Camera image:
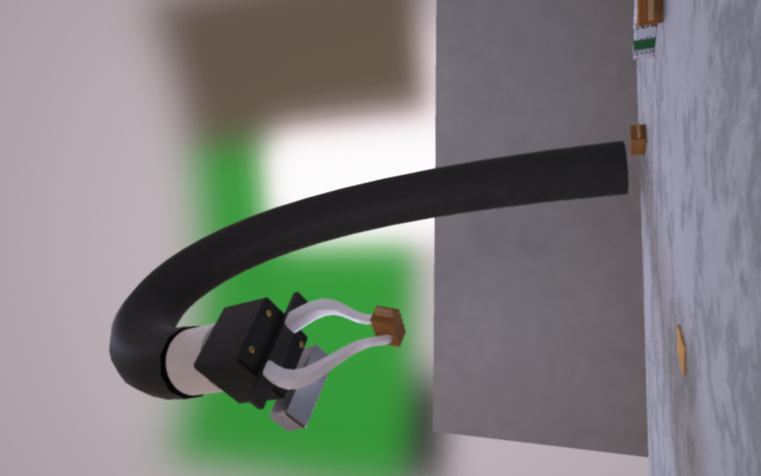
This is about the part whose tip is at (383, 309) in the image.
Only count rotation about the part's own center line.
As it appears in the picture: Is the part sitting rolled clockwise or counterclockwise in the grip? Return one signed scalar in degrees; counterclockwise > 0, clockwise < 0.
-6.9

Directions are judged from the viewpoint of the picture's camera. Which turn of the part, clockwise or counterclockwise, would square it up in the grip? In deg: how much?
counterclockwise, 6.9°

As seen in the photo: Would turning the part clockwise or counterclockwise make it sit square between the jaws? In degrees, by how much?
counterclockwise, 6.9°
